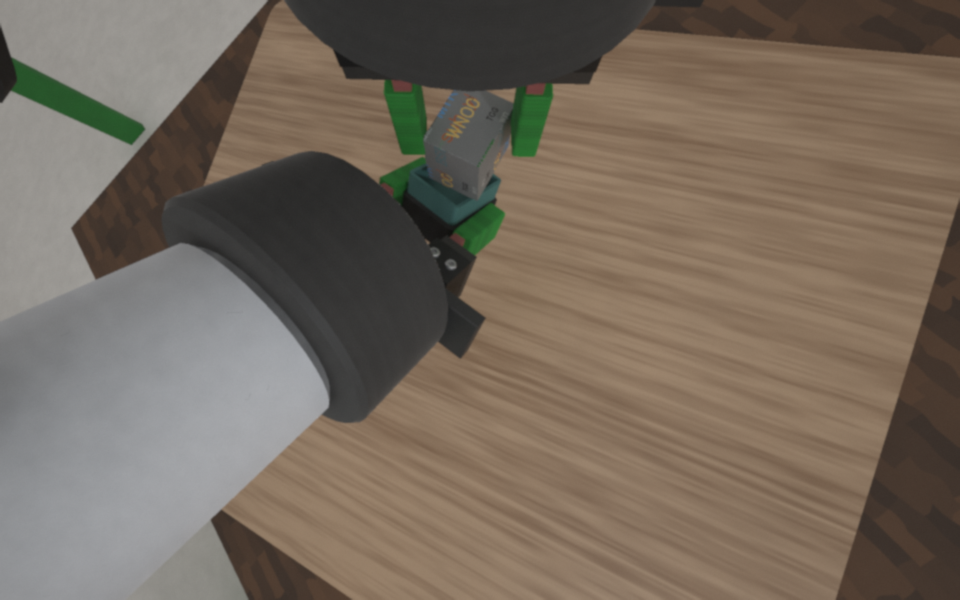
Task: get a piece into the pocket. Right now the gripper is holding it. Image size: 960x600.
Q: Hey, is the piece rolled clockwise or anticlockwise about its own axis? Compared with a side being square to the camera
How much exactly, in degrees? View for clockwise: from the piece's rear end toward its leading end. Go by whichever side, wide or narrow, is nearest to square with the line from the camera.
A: 27° clockwise
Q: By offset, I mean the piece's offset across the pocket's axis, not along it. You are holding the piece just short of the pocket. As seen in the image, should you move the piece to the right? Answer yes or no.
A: No
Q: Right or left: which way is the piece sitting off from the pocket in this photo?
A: right
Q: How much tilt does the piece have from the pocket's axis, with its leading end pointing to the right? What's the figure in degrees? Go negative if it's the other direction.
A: 10
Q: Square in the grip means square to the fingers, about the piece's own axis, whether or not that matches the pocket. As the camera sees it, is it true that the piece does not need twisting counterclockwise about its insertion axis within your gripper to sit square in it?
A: No
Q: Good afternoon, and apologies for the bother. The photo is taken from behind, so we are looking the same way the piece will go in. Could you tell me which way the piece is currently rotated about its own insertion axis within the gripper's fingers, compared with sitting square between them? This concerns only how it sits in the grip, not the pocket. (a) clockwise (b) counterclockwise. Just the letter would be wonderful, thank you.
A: a
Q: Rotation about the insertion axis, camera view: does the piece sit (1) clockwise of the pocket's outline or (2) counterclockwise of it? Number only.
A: 2
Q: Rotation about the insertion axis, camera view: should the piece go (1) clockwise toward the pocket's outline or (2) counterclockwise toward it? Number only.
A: 1
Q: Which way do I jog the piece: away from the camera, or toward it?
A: toward
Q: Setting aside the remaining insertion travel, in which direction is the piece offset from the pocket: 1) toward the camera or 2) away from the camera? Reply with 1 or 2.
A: 2
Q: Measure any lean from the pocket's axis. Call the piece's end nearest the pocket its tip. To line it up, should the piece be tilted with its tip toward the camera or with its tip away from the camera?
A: Tilt it 26° with its tip toward the camera.
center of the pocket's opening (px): (457, 176)
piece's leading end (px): (469, 161)
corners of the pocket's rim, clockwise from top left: (413, 172), (458, 150), (498, 179), (456, 205)
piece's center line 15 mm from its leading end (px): (469, 139)
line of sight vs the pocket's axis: 56°
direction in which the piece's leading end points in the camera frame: [-0.03, 0.22, 0.98]
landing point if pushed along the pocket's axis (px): (465, 176)
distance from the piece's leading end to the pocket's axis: 3.6 mm
